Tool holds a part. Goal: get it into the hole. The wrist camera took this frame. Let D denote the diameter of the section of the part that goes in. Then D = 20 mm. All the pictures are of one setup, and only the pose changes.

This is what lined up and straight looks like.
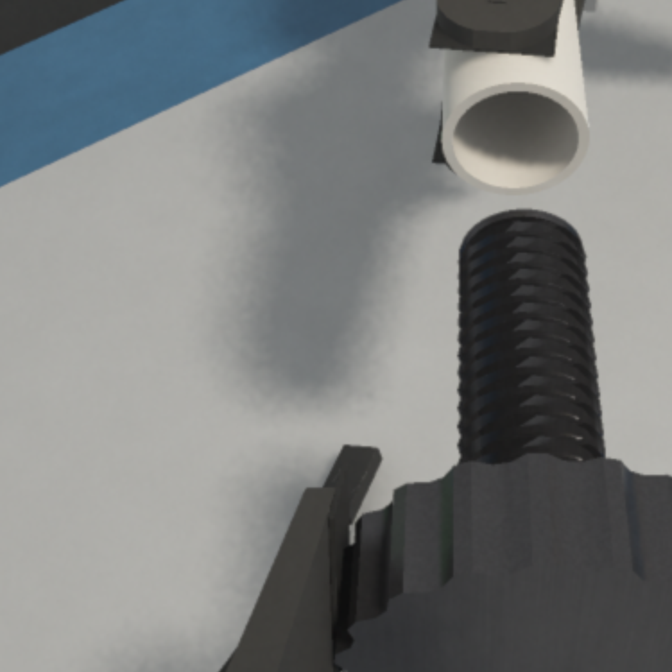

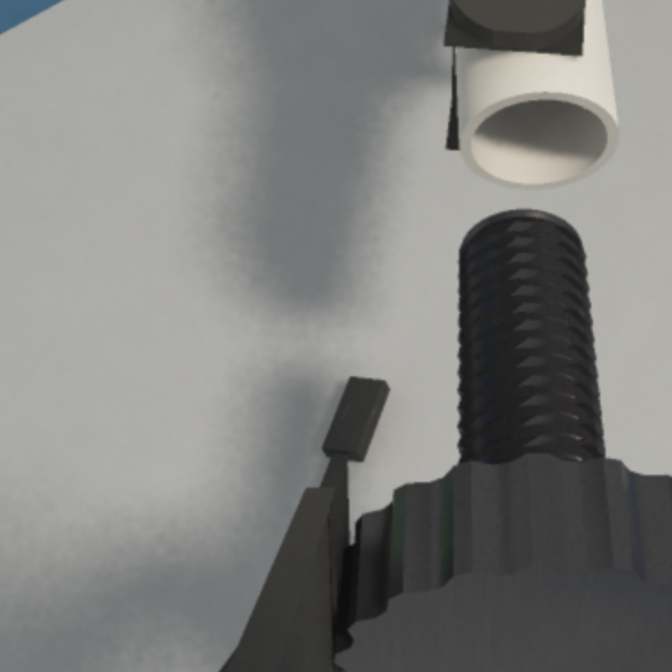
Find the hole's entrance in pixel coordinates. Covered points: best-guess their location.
[539, 143]
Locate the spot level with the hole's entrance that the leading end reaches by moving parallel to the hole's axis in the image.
[515, 170]
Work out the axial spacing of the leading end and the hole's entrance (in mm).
15.4

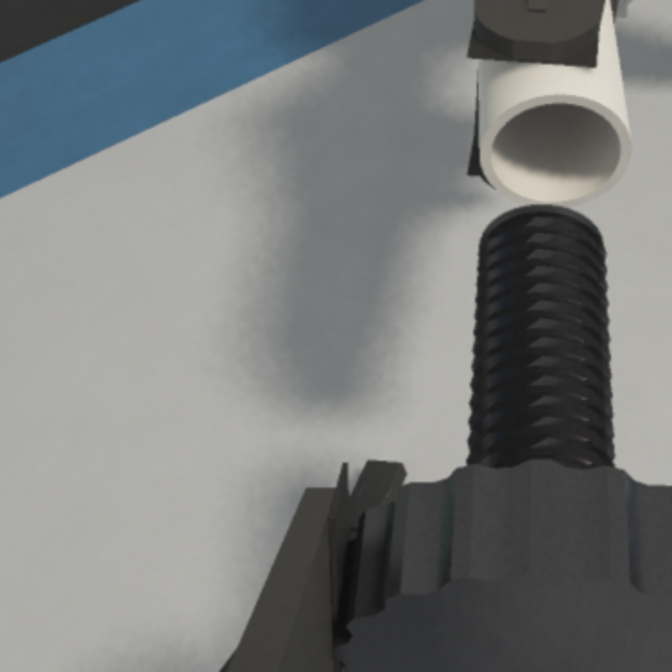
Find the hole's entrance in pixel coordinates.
[555, 154]
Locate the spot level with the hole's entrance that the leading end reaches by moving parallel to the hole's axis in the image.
[535, 159]
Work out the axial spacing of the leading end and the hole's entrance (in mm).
20.0

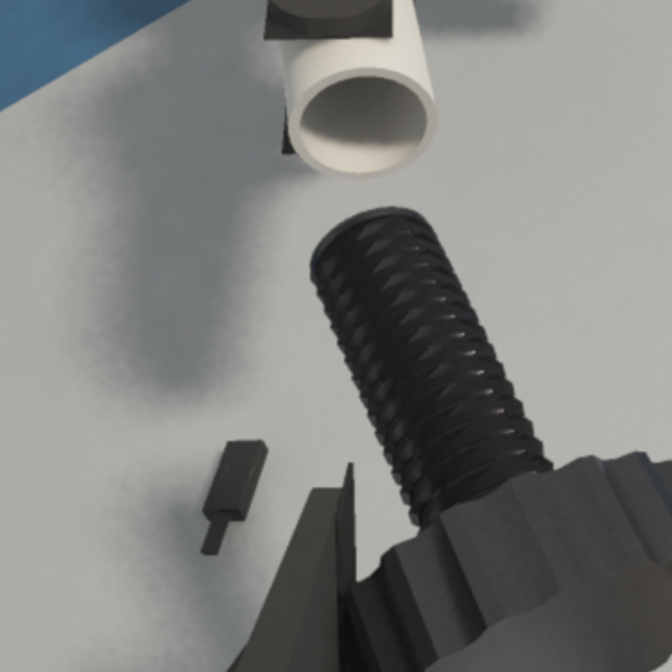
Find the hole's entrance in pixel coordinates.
[363, 126]
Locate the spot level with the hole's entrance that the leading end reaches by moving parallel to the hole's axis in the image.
[350, 113]
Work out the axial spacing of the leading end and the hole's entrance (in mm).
30.6

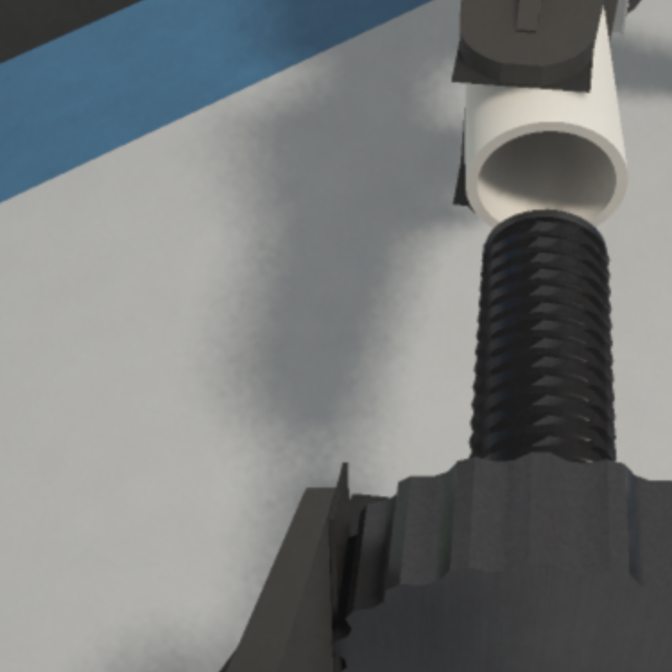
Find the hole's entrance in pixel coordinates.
[546, 184]
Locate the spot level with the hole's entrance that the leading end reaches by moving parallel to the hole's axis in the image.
[543, 220]
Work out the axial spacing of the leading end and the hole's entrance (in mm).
6.9

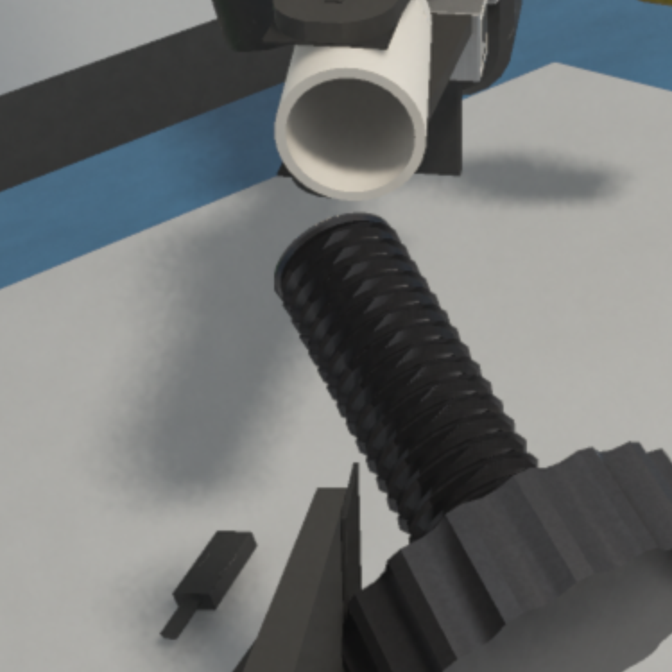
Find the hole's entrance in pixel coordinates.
[350, 136]
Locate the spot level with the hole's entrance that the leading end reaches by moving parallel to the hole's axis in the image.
[348, 158]
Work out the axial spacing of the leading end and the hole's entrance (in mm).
29.3

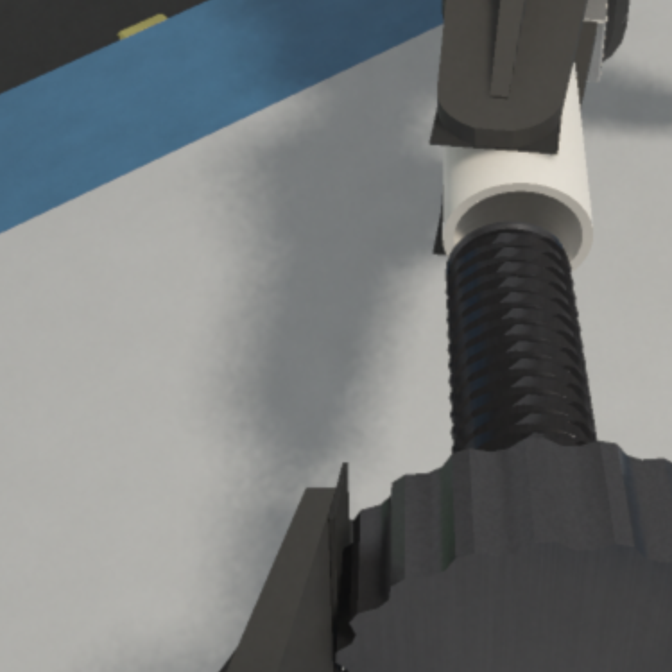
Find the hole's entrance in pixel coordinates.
[518, 238]
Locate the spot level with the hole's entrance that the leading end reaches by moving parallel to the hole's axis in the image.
[505, 217]
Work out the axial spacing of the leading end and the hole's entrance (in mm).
10.8

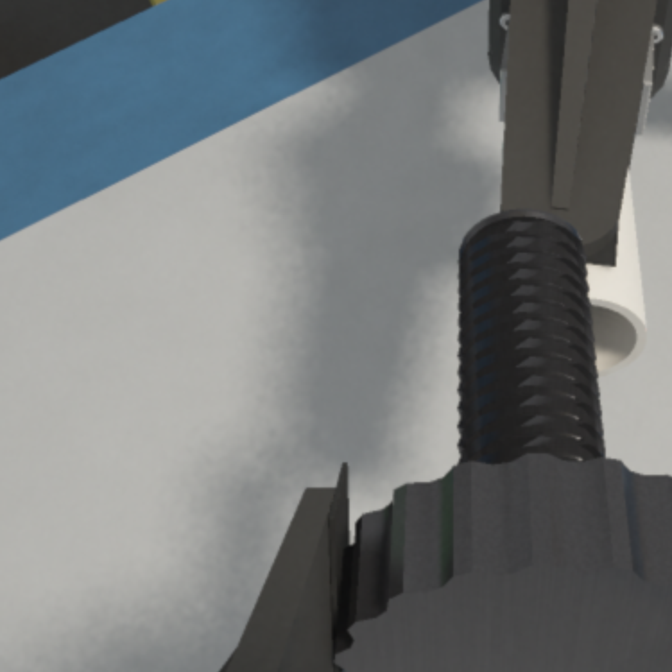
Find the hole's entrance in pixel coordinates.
[575, 341]
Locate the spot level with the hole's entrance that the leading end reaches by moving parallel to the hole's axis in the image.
[520, 233]
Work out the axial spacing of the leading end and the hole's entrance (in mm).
3.6
